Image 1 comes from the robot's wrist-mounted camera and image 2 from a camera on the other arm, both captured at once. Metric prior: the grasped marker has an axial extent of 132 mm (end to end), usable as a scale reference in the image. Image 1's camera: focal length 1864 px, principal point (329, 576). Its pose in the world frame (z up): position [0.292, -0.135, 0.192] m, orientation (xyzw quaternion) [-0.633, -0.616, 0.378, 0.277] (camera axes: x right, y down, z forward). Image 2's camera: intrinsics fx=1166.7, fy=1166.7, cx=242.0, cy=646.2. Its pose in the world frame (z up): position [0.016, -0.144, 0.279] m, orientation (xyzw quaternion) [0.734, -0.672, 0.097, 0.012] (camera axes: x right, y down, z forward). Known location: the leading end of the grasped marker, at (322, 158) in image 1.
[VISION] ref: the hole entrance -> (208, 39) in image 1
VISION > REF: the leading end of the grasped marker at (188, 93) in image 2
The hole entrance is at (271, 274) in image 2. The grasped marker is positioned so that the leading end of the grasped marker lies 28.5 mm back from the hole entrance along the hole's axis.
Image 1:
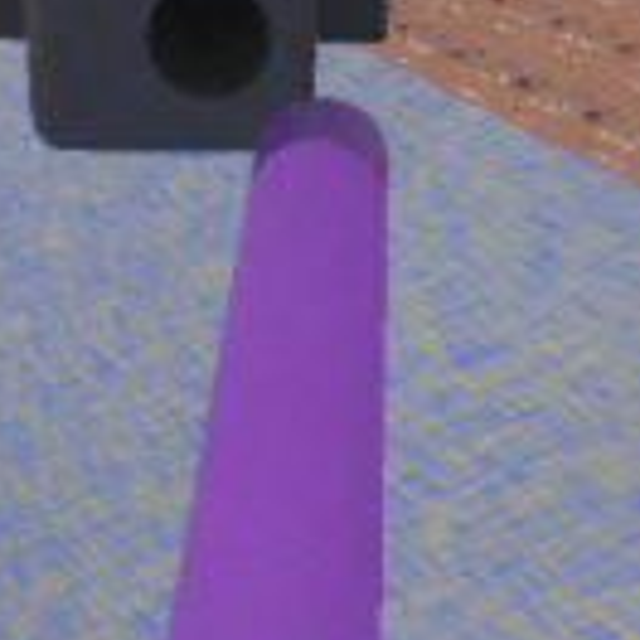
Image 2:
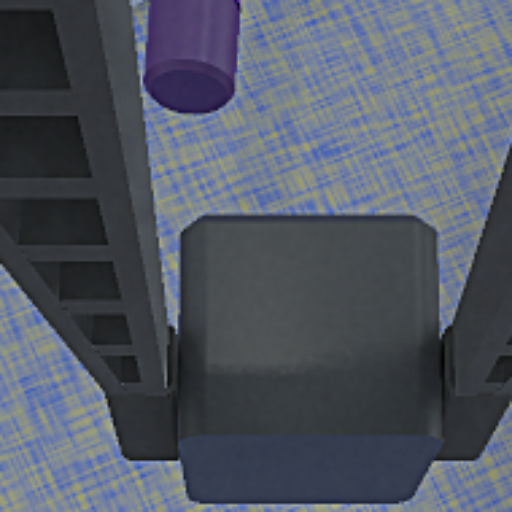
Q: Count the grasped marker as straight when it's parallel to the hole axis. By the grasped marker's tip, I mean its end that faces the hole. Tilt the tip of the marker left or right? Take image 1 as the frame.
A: Left
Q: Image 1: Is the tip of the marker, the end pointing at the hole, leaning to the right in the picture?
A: Yes
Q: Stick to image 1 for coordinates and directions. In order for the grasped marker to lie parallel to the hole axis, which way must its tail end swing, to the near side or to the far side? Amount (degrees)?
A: 2 degrees to the far side
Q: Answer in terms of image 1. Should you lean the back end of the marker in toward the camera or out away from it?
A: away
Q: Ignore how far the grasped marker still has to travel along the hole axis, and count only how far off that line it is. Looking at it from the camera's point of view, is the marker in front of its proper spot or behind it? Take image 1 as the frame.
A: behind
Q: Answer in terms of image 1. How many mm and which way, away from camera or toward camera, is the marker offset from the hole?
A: 2.2 mm away from the camera.
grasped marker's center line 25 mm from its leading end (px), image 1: (312, 260)
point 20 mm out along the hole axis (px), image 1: (204, 106)
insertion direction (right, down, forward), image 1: [-0.03, -0.57, 0.82]
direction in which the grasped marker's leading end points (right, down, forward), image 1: [0.03, -0.55, 0.84]
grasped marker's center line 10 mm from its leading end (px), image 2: (193, 28)
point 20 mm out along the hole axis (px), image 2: (271, 140)
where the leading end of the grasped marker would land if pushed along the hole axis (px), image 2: (187, 281)
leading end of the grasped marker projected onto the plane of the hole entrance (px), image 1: (314, 59)
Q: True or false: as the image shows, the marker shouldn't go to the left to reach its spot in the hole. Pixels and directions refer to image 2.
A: True
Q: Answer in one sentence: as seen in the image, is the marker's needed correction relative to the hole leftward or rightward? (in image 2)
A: Its needed correction is rightward.
